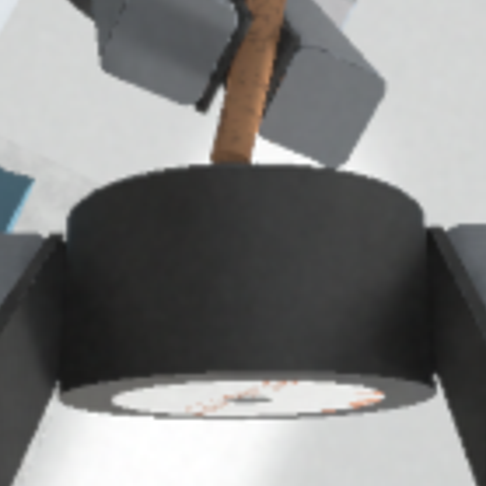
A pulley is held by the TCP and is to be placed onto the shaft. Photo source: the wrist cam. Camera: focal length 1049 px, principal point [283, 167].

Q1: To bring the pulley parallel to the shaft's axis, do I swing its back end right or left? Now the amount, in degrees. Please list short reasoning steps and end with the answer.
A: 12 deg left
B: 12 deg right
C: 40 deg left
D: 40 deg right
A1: Leading end at [247, 219]
20 mm back along its center line: [248, 399]
If it were straight, that would be at [211, 390]
The difference has a component of 39.5 px right
At about 9.49 px/mm, that's 39.5 / 9.49 = 4.2 mm
Its back end leans asin(4.2 / 20) = 12° that way, so its leading end points left
=> A
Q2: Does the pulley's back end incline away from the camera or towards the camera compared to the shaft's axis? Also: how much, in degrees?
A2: 8 deg away
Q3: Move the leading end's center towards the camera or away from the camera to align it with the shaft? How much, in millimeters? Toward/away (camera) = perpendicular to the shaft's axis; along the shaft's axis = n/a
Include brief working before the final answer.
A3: Leading end at [247, 219], shaft at [230, 160]
Gap along the axis ≈ 9.2 mm
Pushed straight on, it lands at [261, 149]
Its miss has a component of 17.7 px towards the camera
Scale that way ≈ 4.0 px/mm
Offset = 17.7 / 4.0 = 4.4 mm
=> 4.4 mm away
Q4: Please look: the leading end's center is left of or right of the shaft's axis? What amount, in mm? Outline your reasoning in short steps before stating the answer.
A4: Leading end at [247, 219], shaft at [230, 160]
Gap along the axis ≈ 9.2 mm
Pushed straight on, it lands at [261, 149]
Its miss has a component of 28.4 px right
Scale that way ≈ 8.42 px/mm
Offset = 28.4 / 8.42 = 3.4 mm
=> 3.4 mm right
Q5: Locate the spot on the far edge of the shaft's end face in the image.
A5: [228, 170]
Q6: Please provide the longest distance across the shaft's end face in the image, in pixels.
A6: 42
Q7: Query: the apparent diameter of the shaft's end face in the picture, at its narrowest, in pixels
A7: 19
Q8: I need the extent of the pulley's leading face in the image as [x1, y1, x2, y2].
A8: [68, 158, 423, 263]
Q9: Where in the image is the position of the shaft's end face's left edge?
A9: [209, 156]
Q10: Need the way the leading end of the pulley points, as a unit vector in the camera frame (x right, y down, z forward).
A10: [-0.02, -0.94, 0.33]
